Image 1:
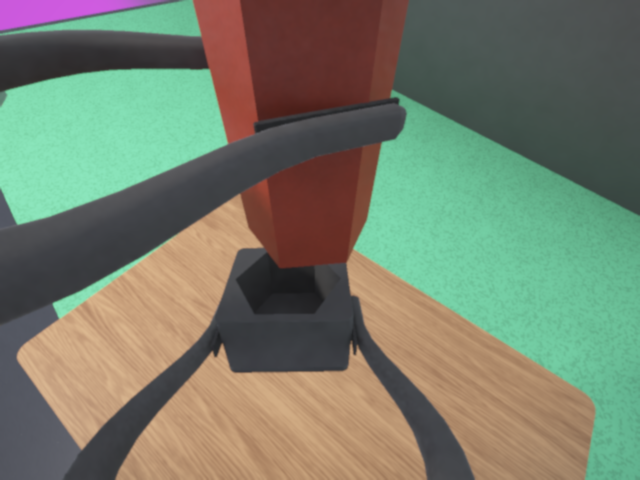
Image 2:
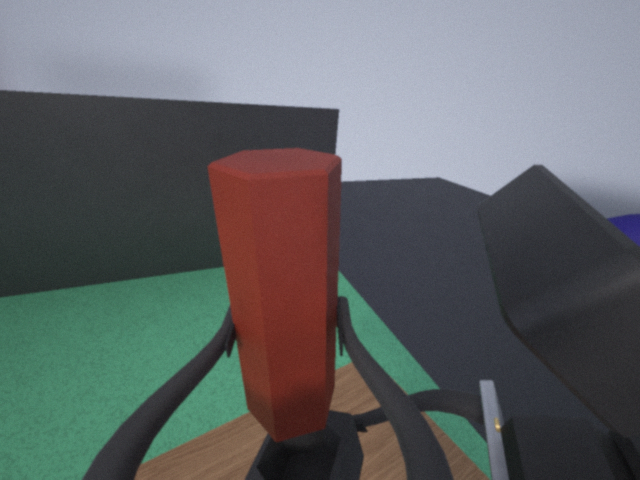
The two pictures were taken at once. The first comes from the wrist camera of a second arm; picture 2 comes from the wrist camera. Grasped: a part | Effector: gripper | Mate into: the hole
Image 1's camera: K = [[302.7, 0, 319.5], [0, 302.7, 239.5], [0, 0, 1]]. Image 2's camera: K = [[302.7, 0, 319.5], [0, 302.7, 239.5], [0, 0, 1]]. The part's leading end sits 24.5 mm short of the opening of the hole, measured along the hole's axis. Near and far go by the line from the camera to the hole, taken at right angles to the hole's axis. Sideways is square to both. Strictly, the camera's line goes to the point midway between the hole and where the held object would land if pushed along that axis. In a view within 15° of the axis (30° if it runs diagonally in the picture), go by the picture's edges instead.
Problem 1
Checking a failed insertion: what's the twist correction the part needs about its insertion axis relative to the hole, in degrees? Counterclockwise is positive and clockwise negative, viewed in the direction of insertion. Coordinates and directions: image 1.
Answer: -5°
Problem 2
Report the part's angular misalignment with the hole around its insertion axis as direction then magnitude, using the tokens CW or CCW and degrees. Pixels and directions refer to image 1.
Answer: CCW 5
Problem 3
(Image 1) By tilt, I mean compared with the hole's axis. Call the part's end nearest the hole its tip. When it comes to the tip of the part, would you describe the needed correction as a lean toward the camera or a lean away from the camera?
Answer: Toward
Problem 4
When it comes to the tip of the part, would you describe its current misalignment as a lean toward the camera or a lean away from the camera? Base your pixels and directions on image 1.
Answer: Away
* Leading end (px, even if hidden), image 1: (308, 225)
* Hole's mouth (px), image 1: (288, 278)
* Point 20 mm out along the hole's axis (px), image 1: (284, 236)
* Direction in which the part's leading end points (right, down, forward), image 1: [-0.01, 0.65, 0.76]
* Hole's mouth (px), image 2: (299, 452)
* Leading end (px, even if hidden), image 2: (292, 399)
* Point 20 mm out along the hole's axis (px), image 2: (287, 423)
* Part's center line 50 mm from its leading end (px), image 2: (287, 314)
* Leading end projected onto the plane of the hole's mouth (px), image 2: (306, 434)
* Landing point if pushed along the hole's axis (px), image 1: (310, 278)
